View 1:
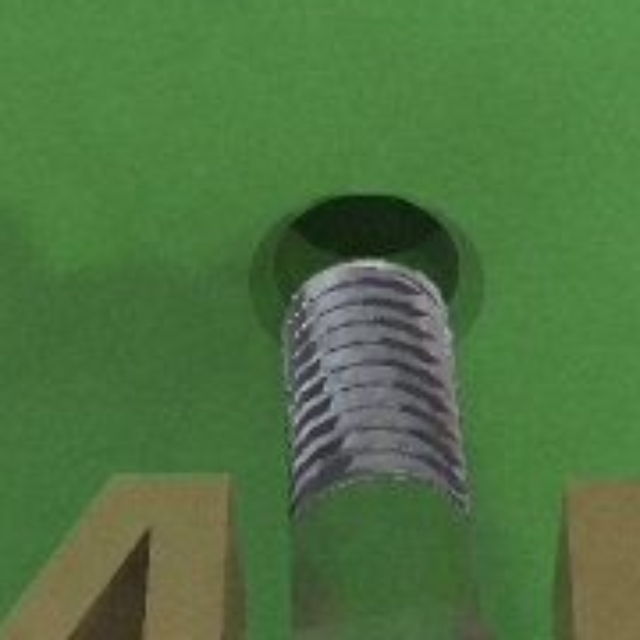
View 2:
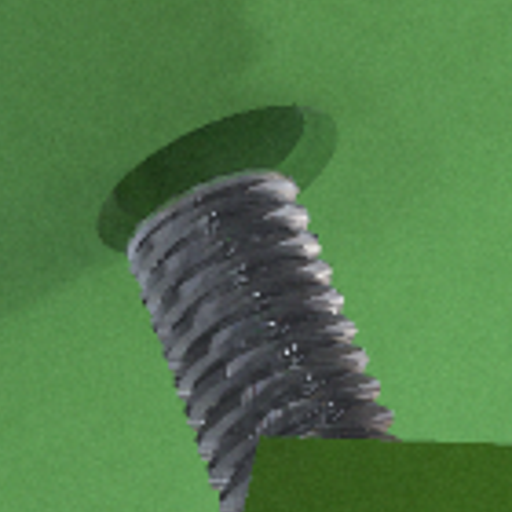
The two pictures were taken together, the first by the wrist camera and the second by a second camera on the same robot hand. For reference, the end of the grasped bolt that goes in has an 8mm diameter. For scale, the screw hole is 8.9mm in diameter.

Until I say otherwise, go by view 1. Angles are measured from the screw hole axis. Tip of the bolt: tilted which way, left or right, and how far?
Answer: 2° to the left

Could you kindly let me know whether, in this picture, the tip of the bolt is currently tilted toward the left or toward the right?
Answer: The tip is tilted toward the left.

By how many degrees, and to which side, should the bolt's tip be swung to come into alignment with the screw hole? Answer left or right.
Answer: 2 degrees, right

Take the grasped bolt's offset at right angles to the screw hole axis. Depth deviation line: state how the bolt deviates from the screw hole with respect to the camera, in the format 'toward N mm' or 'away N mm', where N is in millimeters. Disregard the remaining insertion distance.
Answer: away 0.9 mm

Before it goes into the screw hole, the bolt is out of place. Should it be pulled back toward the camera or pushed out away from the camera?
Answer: Pulled back
